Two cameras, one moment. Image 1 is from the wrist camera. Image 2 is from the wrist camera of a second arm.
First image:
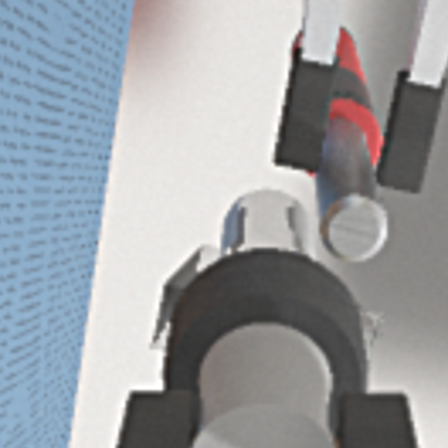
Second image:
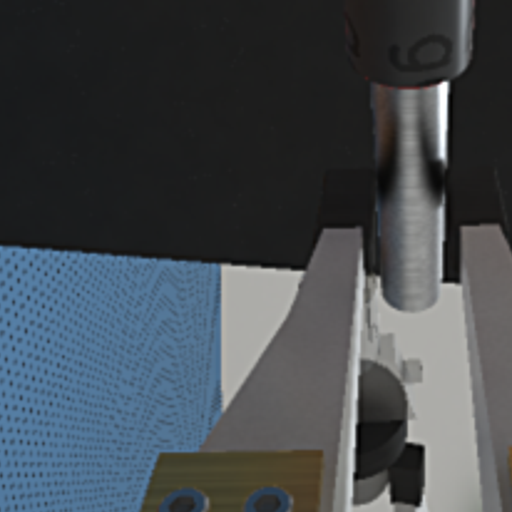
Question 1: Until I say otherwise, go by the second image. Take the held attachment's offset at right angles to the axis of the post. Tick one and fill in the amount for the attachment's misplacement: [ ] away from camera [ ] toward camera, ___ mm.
Away from camera, 4.5 mm

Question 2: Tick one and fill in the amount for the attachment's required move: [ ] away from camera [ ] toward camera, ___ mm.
Toward camera, 4.5 mm

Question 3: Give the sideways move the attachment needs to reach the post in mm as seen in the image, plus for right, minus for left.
+16.3 mm
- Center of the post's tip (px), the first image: (354, 232)
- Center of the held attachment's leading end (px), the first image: (267, 233)
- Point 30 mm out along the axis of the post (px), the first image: (364, 292)
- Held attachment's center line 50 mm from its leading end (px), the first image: (265, 344)
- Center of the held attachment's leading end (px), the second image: (337, 284)
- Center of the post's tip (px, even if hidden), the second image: (411, 294)
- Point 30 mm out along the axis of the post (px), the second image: (411, 372)
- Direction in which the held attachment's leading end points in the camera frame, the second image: [-0.01, -0.70, -0.71]
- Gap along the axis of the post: 0.3 mm
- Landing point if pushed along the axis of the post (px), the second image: (337, 283)
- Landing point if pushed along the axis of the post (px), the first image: (267, 233)
